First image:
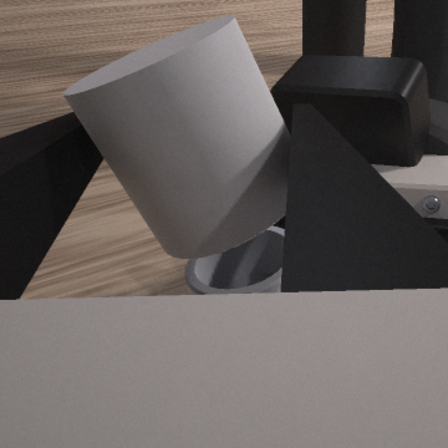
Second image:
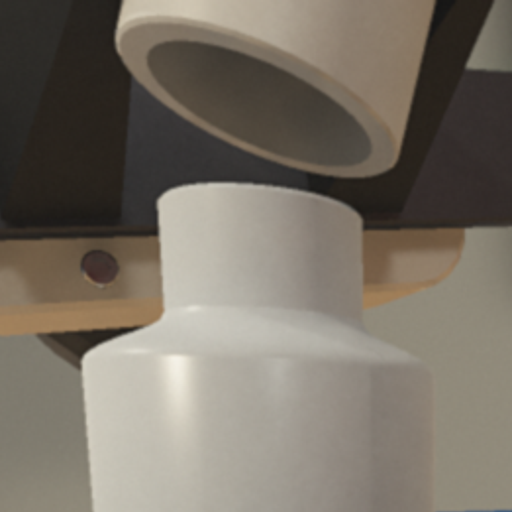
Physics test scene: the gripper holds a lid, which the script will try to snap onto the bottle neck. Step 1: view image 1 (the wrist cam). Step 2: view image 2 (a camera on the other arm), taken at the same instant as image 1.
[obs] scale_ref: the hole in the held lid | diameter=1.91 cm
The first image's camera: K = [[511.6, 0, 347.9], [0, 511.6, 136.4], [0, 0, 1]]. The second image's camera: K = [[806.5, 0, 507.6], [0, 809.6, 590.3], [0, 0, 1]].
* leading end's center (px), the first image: [236, 206]
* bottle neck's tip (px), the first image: [243, 256]
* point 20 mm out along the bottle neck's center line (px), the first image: [215, 138]
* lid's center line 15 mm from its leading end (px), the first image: [189, 120]
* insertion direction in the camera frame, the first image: [0.11, 0.91, 0.40]
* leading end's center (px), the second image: [264, 111]
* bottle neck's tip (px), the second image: [263, 210]
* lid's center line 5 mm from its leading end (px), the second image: [277, 52]
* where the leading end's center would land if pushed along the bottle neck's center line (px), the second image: [267, 204]
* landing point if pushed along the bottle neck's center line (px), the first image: [246, 246]
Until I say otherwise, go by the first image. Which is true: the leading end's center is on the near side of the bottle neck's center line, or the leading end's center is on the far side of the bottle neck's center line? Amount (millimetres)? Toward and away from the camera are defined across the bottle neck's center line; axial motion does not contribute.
2.4 mm to the far side
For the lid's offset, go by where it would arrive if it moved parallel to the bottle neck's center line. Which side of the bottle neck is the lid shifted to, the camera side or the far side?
The far side, 2.4 mm.
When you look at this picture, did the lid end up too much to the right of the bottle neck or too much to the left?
right
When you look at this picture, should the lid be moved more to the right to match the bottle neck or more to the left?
left
